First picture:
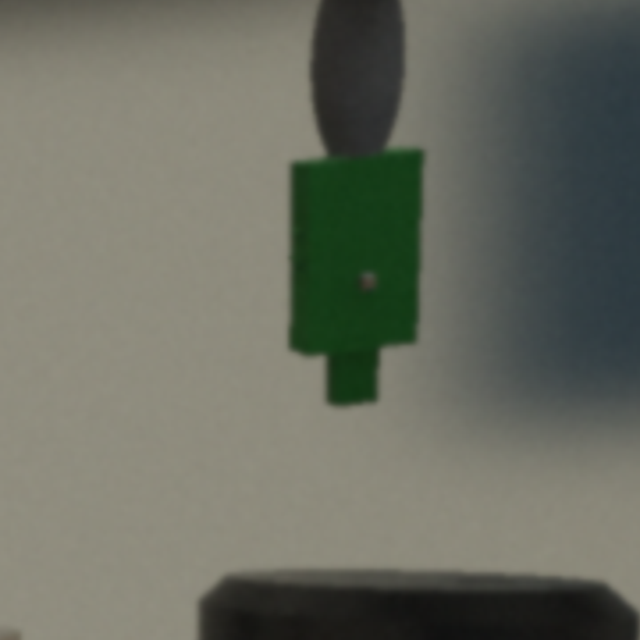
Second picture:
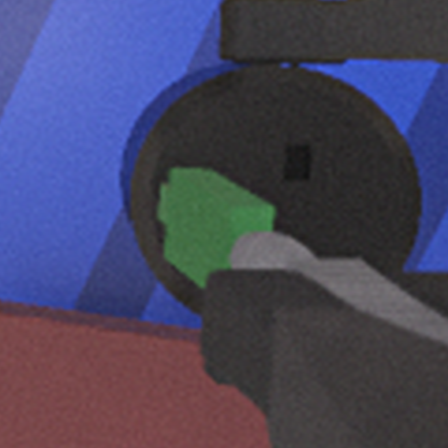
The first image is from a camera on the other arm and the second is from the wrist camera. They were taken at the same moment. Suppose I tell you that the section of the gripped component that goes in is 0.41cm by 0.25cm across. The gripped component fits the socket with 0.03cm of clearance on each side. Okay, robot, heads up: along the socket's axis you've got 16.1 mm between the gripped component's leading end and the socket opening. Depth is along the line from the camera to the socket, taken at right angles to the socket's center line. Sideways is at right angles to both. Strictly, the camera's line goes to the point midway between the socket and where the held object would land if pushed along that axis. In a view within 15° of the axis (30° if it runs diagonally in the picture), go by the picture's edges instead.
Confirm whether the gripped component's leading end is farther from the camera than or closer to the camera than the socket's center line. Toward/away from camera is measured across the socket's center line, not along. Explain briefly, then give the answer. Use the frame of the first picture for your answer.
Leading end at (351, 402), socket at (481, 579)
Gap along the axis ≈ 16.1 mm
Pushed straight in, it lands at (347, 569)
Its miss has a component of 7.1 px farther from the camera
Scale that way ≈ 0.57 px/mm
Offset = 7.1 / 0.57 = 12.5 mm
=> farther

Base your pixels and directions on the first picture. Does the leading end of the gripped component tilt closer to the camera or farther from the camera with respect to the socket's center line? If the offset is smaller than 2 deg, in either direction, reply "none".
farther

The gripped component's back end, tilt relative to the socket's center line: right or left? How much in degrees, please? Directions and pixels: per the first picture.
0 deg

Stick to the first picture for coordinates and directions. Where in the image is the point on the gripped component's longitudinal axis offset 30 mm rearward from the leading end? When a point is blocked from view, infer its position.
(357, 75)

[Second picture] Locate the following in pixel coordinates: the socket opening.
(298, 162)

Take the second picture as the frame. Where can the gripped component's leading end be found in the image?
(169, 201)

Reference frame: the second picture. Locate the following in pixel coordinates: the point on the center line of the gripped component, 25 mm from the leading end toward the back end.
(256, 261)

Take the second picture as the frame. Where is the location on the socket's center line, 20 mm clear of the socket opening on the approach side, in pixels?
(325, 175)

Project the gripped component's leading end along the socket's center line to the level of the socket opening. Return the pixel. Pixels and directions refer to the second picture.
(160, 189)

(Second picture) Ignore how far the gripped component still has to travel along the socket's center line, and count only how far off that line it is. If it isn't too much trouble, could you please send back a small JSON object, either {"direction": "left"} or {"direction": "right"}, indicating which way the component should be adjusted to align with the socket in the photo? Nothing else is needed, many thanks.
{"direction": "right"}

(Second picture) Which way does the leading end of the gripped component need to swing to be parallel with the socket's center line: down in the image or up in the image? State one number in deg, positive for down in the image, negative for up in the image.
8

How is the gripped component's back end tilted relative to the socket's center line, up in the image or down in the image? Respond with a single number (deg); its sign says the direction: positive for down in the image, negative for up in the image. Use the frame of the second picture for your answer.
8
